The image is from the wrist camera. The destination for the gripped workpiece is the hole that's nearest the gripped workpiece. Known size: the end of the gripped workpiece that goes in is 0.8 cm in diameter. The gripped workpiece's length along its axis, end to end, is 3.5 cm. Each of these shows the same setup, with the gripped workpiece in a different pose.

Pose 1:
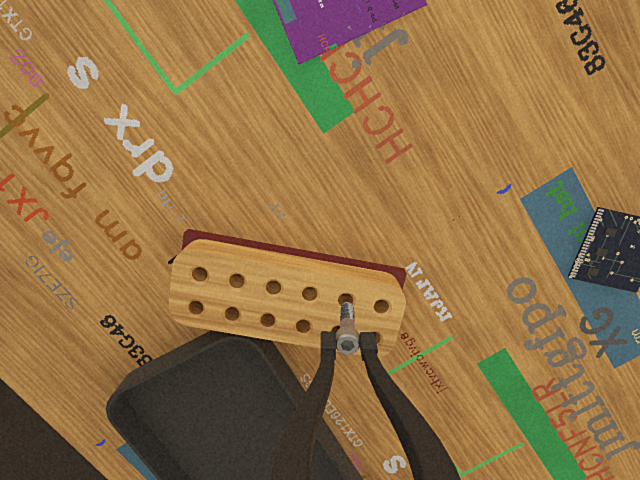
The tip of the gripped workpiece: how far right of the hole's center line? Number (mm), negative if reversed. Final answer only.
+0.3
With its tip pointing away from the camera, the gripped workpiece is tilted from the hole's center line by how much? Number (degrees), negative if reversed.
-6
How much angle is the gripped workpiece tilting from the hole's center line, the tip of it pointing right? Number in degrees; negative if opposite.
+4

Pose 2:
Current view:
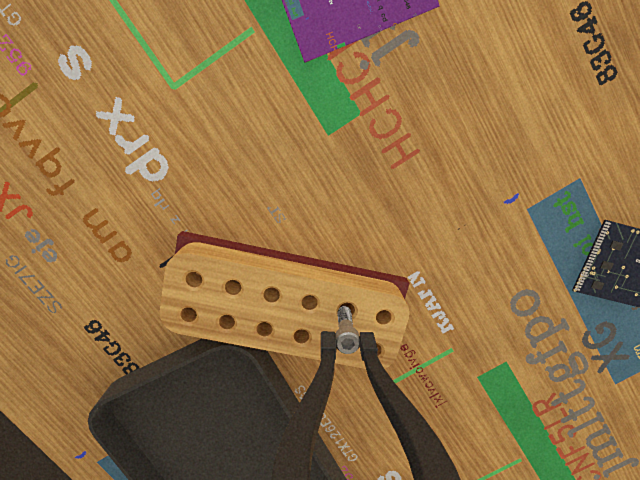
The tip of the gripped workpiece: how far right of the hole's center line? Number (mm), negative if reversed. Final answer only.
-1.8
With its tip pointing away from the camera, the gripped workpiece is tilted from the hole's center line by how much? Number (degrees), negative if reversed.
0
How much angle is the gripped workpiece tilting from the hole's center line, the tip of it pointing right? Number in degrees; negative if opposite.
+1
